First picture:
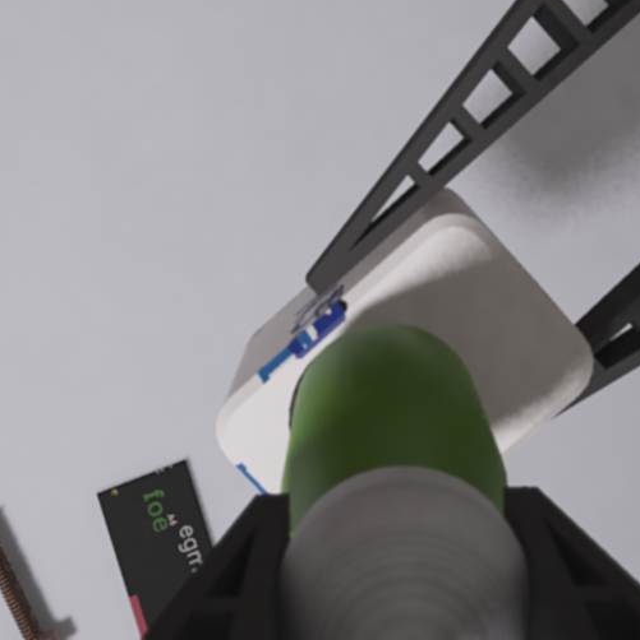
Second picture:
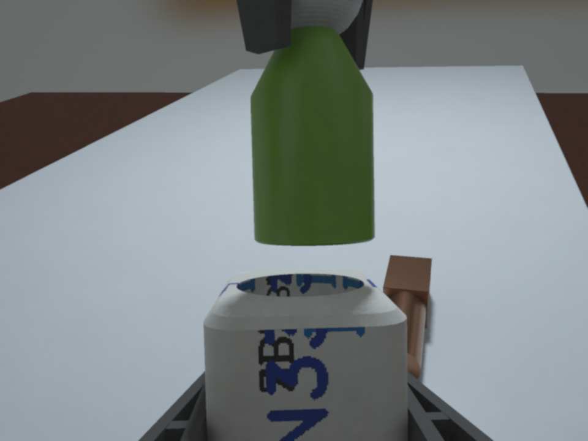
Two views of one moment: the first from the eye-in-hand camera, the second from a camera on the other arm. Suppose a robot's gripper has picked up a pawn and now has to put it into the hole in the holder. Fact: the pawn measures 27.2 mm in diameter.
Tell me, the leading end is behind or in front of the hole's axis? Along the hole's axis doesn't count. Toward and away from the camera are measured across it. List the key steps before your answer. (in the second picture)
The second picture: leading end at (314, 239), hole at (300, 283)
The first picture: leading end at (387, 411), hole at (382, 420)
Let g be the gap along the axis, d the offset away from the second picture's camera, and s the offset to the right in the second picture
s ≈ 3.5 mm
In the second picture it looks 9.8 mm out along the axis: 0.98 g + 0.18 d = 9.8
In the first picture it looks 0.7 mm across the axis (right is positive): -0.82 d - 0.58 s = 0.7
Solving: g = 10.6 mm, d = -3.3 mm
Final answer: In front
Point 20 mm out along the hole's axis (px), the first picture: (386, 466)
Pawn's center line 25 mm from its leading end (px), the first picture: (392, 475)
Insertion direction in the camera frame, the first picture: [-0.03, -0.11, 0.99]
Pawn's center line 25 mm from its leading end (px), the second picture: (312, 128)
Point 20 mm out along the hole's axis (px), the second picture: (298, 198)
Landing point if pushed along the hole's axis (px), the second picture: (315, 286)
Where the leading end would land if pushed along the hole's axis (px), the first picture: (385, 390)

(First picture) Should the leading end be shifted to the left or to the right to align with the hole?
Left
